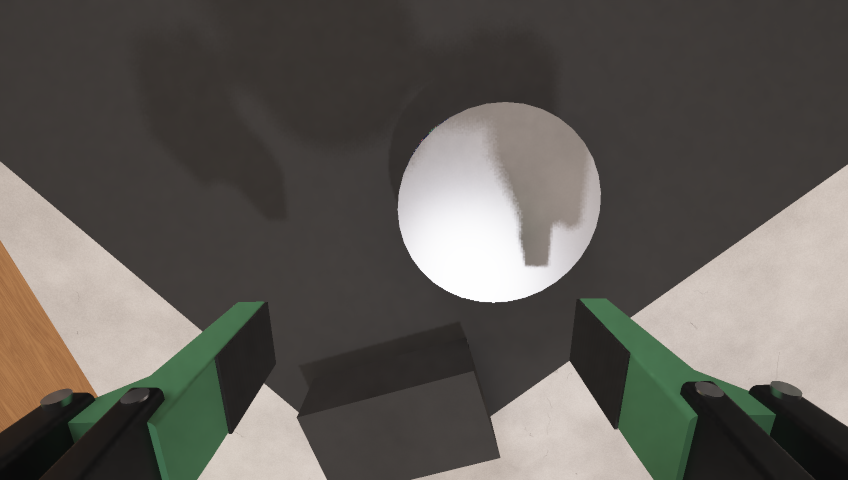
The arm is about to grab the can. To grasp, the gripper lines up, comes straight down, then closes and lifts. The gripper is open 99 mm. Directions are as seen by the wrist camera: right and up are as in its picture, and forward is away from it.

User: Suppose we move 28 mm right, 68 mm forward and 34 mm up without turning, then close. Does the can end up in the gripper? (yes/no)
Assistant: yes

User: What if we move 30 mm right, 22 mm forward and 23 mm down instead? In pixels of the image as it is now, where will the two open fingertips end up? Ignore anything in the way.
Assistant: (371, 378) and (626, 375)

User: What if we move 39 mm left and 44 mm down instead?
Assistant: (153, 468) and (454, 464)

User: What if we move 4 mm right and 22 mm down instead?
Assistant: (284, 401) and (584, 398)

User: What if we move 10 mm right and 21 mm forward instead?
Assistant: (321, 319) and (578, 317)
